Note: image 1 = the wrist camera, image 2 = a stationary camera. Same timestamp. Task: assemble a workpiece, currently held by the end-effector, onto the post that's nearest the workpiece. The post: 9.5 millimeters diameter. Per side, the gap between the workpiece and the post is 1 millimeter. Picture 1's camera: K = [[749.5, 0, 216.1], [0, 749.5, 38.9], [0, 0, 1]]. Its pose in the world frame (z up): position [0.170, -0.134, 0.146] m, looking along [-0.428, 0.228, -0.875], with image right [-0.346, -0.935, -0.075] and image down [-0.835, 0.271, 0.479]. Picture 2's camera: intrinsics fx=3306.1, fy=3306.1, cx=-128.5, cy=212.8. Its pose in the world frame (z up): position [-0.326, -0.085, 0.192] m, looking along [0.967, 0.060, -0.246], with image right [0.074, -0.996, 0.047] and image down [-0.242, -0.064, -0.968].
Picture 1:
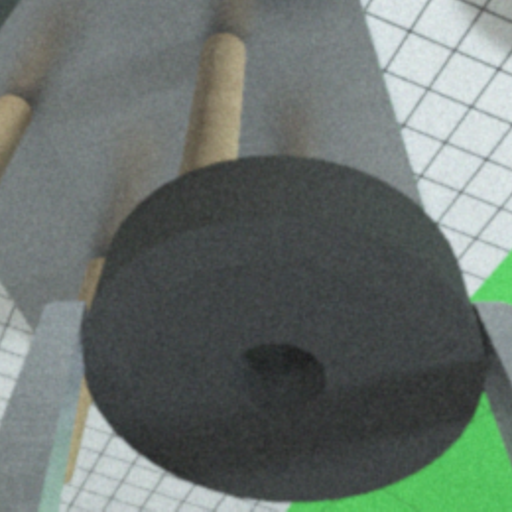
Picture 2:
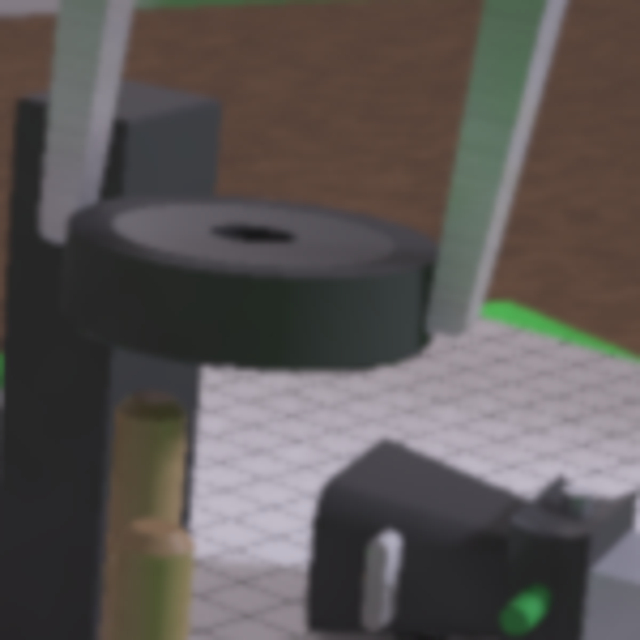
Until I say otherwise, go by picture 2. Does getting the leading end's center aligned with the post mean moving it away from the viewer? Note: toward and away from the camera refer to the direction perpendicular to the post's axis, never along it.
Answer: Yes
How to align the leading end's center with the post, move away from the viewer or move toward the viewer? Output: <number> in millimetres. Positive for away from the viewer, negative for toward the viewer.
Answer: 4
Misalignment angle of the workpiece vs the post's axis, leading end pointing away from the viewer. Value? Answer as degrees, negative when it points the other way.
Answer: -2
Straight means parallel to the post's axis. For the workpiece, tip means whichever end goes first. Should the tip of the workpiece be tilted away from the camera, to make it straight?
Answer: Yes
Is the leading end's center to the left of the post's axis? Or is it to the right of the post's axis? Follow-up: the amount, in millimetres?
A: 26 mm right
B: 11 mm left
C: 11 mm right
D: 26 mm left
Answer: C
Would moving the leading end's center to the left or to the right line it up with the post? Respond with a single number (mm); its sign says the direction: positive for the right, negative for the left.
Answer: -11
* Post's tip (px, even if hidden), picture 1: (199, 233)
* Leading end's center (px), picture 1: (279, 299)
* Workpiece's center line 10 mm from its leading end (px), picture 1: (278, 359)
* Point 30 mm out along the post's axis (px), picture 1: (174, 416)
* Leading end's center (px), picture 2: (245, 327)
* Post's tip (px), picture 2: (152, 396)
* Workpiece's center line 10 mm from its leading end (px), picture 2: (251, 253)
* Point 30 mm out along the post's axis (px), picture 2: (168, 178)
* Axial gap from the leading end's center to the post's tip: 12 mm
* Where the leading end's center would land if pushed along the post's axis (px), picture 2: (238, 412)
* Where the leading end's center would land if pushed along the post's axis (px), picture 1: (279, 238)
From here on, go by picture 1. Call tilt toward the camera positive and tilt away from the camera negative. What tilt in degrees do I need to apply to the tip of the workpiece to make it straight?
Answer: +2°
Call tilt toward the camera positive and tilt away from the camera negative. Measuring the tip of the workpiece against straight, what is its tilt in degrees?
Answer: -2°
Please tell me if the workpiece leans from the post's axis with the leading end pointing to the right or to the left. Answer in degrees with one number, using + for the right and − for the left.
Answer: 0
